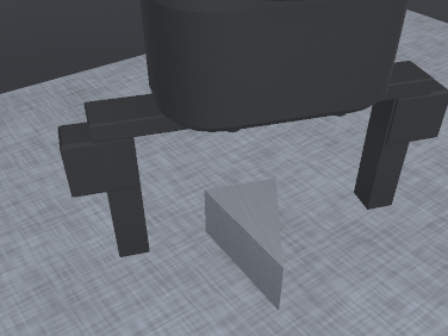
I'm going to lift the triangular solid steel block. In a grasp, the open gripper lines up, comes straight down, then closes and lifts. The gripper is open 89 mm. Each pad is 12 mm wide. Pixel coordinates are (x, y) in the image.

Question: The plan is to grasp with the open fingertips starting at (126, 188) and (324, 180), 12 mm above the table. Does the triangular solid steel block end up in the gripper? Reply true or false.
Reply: false
